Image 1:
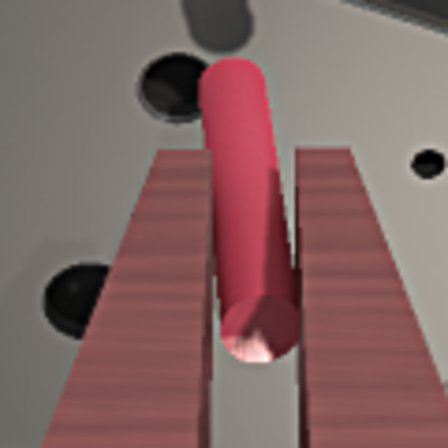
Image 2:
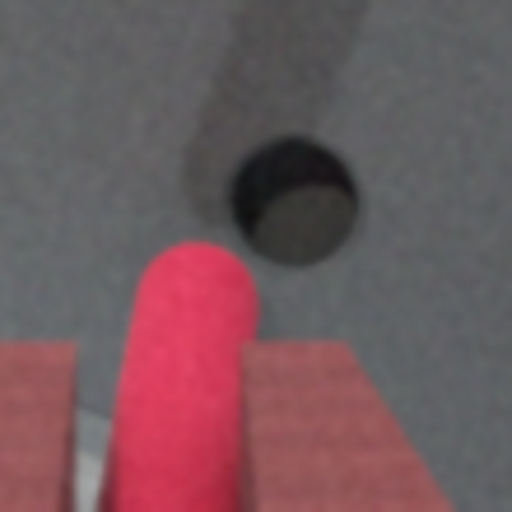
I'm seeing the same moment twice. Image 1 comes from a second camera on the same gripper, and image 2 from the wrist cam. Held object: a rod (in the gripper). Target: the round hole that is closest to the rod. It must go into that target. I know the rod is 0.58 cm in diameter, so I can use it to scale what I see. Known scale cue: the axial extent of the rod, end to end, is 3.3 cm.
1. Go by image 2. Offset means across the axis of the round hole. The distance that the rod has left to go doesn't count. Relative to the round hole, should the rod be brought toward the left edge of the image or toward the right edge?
It should be brought toward the right edge.
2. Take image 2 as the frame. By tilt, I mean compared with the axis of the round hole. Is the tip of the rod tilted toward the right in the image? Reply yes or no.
yes
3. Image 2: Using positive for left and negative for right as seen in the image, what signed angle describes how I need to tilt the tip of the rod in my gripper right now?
3°
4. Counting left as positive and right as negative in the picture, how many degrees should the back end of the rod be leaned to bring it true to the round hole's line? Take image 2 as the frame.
-3°
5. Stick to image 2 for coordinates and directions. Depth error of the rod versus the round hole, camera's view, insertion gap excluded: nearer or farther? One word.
farther
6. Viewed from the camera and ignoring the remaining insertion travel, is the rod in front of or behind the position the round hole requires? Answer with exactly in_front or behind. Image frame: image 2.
behind
